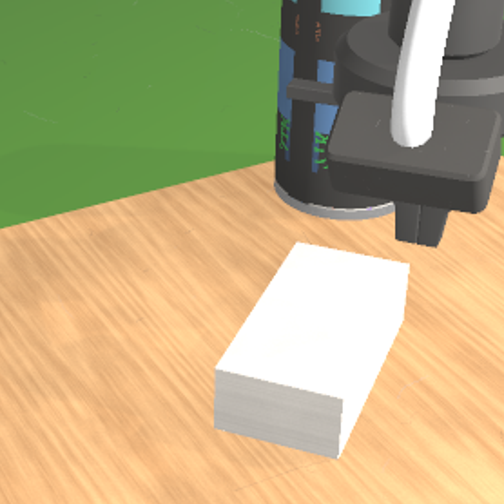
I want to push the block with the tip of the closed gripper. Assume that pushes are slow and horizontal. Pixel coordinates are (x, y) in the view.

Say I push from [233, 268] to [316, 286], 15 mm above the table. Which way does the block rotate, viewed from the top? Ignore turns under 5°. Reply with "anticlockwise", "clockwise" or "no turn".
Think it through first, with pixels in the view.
In the view, it goes mostly right.
The center of mass is at [315, 342].
The push's line passes above the center of mass.
Pushing right, above the center of mass, turns it clockwise.
Answer: clockwise
